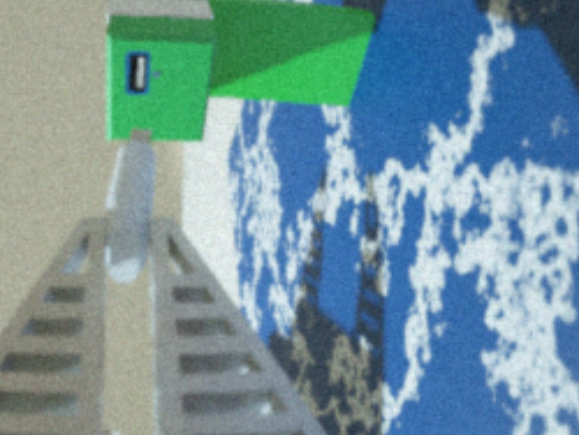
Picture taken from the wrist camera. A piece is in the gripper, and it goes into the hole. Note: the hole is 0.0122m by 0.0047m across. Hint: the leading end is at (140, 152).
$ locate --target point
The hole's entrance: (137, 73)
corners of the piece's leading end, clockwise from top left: (131, 127), (151, 129), (149, 175), (130, 174)
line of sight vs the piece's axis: 28°
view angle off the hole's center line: 30°
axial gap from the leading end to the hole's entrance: 35.3 mm
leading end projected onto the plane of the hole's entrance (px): (137, 73)
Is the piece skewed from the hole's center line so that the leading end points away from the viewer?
yes
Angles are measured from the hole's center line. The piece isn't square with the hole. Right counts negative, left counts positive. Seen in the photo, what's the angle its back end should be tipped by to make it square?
-6°
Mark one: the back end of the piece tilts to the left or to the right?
left
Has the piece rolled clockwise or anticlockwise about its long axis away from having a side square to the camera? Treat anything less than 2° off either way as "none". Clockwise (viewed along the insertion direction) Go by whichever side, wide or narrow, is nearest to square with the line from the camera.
anticlockwise
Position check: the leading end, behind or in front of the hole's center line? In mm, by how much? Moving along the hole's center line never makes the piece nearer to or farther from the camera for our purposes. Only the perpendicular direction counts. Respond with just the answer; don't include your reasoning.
0.0 mm
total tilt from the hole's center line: 12°
